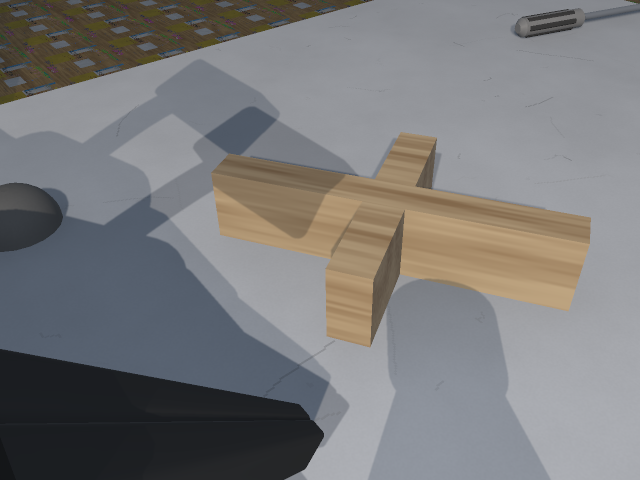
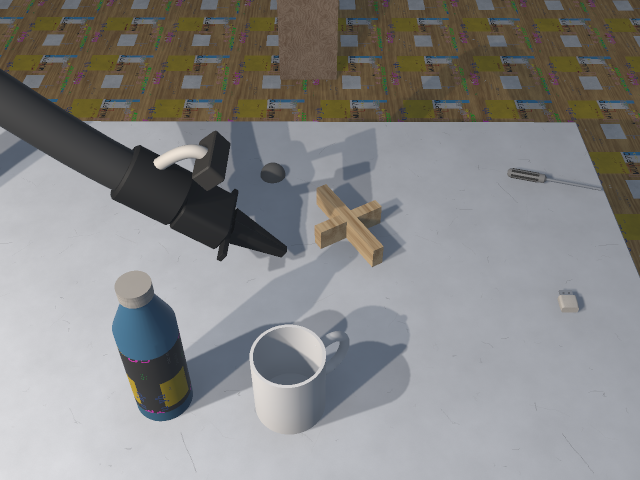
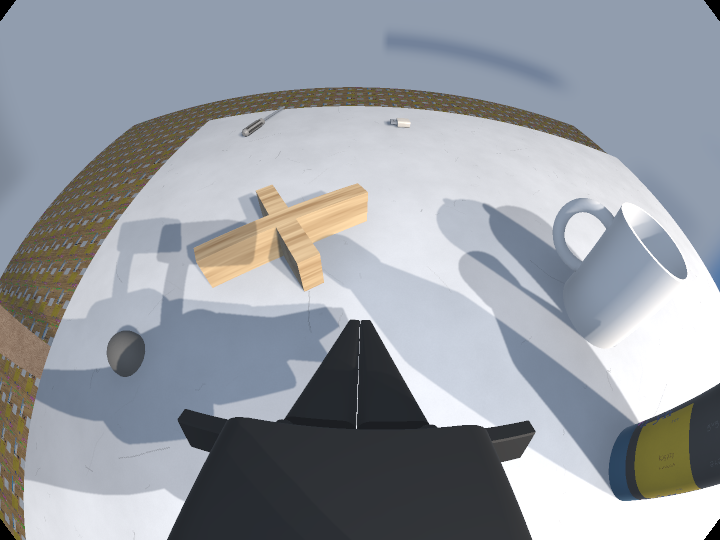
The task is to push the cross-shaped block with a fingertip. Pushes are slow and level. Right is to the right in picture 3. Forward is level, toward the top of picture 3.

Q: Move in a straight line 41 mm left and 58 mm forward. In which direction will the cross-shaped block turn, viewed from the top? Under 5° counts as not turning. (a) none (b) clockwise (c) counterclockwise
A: a

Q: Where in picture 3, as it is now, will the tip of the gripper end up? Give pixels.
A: (295, 244)

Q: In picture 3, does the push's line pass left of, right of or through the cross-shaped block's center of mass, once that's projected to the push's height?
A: Through it

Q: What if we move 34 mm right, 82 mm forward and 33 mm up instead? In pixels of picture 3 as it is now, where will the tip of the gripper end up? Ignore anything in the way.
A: (415, 181)

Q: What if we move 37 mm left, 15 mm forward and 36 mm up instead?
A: (276, 257)

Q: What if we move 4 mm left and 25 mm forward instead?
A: (353, 287)
